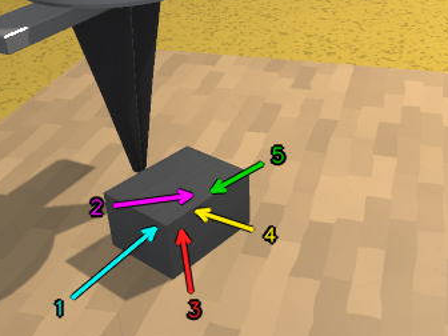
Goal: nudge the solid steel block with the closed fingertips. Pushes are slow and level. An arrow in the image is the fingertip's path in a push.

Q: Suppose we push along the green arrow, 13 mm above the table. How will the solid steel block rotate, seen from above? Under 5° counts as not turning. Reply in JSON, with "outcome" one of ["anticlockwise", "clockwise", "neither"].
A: {"outcome": "neither"}
